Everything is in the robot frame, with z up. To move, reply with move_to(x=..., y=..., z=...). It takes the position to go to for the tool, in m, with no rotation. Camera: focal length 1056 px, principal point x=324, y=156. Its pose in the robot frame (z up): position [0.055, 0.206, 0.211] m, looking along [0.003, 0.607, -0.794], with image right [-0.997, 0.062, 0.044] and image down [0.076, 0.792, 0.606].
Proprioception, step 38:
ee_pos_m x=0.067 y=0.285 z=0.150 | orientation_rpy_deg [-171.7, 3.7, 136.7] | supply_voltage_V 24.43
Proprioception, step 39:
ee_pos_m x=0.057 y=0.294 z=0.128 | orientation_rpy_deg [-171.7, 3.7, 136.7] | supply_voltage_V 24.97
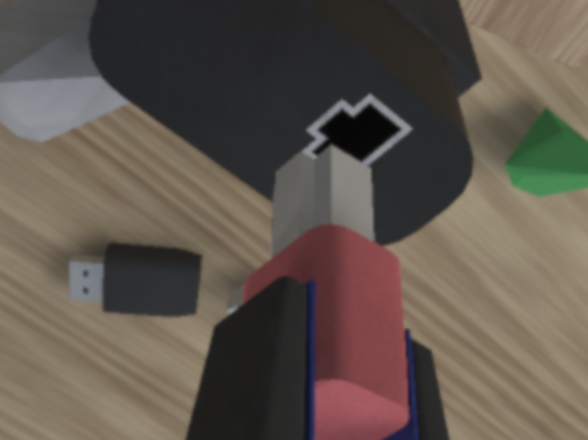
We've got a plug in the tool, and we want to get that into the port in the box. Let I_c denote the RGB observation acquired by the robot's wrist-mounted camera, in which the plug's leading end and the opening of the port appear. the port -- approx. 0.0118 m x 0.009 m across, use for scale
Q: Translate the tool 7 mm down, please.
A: move_to(x=0.057, y=0.294, z=0.121)
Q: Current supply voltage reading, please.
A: 24.97 V
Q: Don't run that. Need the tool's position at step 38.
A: x=0.067 y=0.285 z=0.150
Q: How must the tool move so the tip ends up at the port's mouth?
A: move_to(x=0.052, y=0.300, z=0.112)
